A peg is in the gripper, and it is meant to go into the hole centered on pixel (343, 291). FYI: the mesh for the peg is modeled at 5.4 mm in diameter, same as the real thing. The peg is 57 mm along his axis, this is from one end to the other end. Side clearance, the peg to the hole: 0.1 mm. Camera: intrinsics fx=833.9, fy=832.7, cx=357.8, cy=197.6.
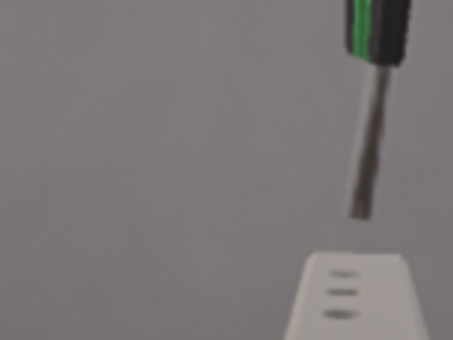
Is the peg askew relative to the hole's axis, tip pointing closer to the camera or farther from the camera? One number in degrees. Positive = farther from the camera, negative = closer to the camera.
3
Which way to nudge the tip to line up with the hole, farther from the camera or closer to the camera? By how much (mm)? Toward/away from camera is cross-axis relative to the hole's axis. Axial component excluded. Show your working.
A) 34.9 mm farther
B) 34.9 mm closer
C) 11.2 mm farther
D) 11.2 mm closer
Tip at [357, 216], hole at [343, 291]
Gap along the axis ≈ 11.0 mm
Pushed straight in, it lands at [356, 276]
Its miss has a component of 15.2 px farther from the camera
Scale that way ≈ 1.36 px/mm
Offset = 15.2 / 1.36 = 11.2 mm
Answer: D
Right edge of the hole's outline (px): [360, 291]
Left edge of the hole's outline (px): [326, 291]
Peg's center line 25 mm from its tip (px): [380, 76]
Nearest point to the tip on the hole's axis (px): [344, 226]
